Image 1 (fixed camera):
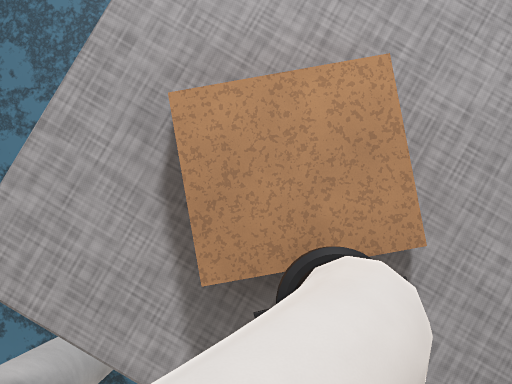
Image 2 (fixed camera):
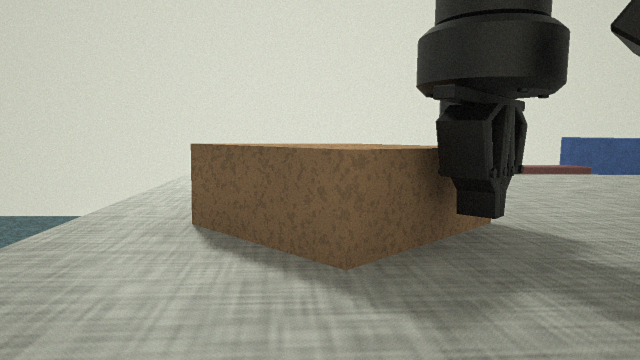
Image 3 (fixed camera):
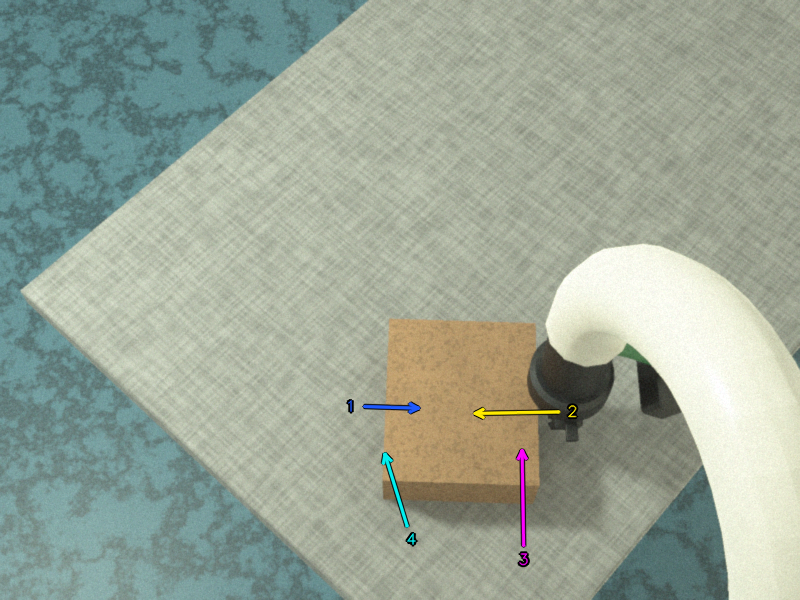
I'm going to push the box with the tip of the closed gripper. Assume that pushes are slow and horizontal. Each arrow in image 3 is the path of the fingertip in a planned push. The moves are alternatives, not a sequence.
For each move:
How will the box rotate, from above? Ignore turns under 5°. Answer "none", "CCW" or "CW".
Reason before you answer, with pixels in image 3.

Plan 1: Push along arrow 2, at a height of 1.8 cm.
Center of mass: (460, 410)
Path: (558, 411) to (475, 413)
The line of the push goes through the center of mass.
That leaves almost no lever to turn it.
Answer: none

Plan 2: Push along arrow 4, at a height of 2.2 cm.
Center of mass: (460, 410)
Path: (407, 526) to (384, 454)
Looking along the push, its line passes 7.6 cm left of the center of mass.
Pushing on the left turns it clockwise.
Answer: CW
